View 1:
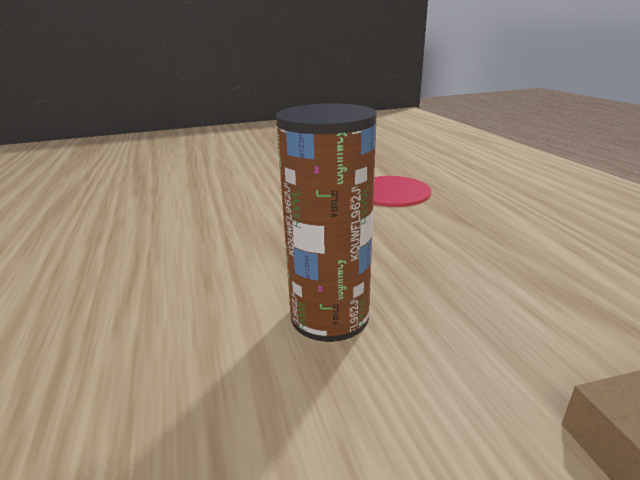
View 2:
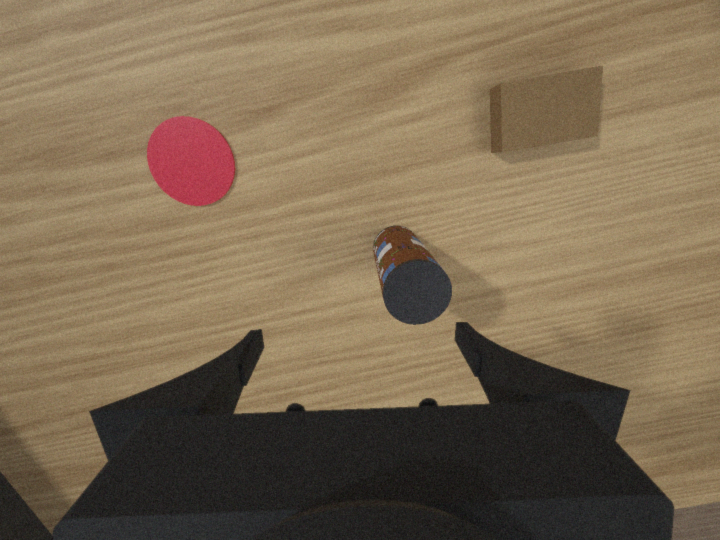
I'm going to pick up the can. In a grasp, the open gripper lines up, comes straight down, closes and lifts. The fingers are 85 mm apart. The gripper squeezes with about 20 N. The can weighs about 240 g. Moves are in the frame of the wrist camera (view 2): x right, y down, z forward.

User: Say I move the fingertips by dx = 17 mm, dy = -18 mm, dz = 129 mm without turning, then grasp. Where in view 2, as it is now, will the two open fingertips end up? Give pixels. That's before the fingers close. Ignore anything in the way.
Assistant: (329, 283) and (430, 280)

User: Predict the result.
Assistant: A finger hits the can on the way in.

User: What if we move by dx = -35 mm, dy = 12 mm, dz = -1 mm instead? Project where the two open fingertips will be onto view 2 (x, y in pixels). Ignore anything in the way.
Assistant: (183, 366) and (375, 359)

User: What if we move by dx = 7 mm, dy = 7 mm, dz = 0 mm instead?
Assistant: (279, 353) and (470, 346)

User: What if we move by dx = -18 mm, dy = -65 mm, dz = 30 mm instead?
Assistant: (246, 204) and (404, 199)

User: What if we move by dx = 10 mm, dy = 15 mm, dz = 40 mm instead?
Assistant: (302, 350) and (452, 345)

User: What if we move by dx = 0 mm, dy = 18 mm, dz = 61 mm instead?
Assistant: (292, 346) and (426, 341)

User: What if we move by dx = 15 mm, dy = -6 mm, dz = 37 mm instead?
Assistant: (310, 313) and (462, 307)

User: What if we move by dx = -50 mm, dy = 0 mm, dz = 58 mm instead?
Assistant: (211, 318) and (347, 313)

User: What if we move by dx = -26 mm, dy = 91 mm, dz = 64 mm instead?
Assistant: (252, 458) and (384, 453)
